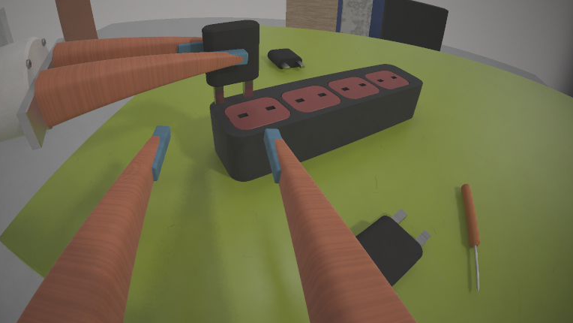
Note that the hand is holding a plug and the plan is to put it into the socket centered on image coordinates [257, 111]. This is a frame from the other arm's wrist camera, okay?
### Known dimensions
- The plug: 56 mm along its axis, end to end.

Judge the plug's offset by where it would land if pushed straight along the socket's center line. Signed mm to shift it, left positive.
-16.4 mm
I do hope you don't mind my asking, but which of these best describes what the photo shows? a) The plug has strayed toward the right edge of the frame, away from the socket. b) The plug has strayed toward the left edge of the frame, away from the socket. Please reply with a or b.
b
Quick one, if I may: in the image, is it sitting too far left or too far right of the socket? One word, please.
left
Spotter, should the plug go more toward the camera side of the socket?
Yes
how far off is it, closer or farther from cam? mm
farther, 6.2 mm
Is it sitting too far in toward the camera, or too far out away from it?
Too far out away from it
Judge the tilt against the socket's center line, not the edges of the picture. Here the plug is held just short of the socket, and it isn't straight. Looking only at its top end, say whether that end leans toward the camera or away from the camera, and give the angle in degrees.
Toward the camera, 2°
